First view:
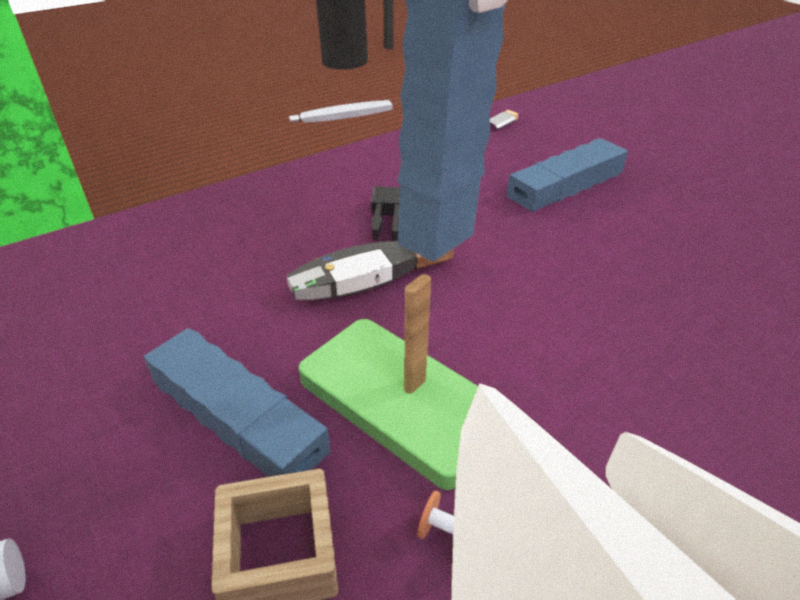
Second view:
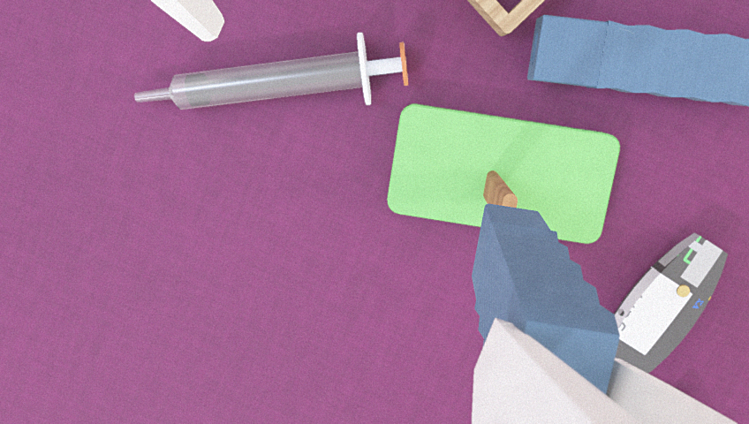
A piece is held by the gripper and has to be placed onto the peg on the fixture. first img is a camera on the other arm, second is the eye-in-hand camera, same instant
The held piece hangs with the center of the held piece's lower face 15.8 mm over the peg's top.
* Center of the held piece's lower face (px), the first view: (436, 239)
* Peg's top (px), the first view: (418, 283)
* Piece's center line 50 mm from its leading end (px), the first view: (449, 91)
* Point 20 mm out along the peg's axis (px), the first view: (419, 236)
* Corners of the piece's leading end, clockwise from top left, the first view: (396, 243), (438, 217), (474, 234), (433, 262)
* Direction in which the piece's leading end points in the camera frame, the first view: [-0.04, 0.78, 0.63]
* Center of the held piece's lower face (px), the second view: (505, 245)
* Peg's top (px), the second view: (508, 212)
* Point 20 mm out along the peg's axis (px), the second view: (517, 226)
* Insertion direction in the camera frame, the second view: [0.07, -0.19, 0.98]
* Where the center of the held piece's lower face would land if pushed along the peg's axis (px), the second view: (499, 233)
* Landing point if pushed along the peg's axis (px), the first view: (434, 275)
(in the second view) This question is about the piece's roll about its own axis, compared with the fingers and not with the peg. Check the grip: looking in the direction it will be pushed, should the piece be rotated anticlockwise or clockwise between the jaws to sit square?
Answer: It should be rotated clockwise between the jaws.
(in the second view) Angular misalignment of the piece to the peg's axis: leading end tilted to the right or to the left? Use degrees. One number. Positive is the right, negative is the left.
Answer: 0.6
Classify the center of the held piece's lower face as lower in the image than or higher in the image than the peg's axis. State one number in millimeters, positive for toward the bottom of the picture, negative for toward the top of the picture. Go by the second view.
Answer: 6.6
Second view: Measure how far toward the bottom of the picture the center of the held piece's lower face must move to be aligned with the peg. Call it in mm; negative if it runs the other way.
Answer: -6.6
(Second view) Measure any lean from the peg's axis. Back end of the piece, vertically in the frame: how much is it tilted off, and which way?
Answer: 2.5°, down
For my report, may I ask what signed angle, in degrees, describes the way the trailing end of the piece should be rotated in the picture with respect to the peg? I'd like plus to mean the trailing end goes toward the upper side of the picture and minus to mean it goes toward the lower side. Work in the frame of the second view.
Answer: +2.5°
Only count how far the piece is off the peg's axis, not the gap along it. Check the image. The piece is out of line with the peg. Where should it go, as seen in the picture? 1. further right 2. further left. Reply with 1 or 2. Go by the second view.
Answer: 1
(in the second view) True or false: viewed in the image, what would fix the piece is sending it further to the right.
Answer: True
